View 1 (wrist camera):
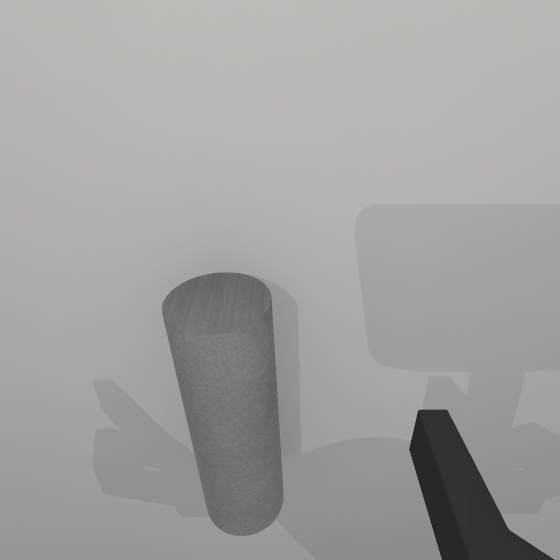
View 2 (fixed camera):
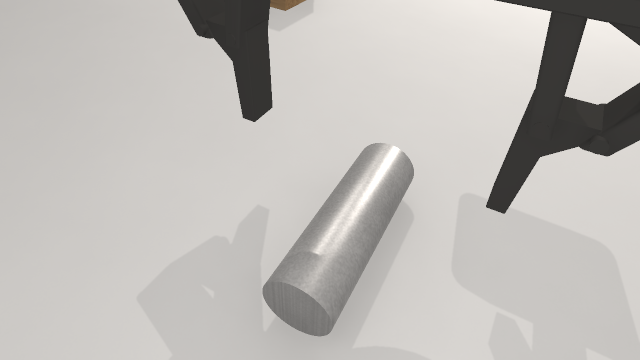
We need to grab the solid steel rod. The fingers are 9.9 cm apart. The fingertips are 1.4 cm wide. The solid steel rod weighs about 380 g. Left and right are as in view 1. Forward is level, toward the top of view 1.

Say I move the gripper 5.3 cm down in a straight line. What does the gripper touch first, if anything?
The table
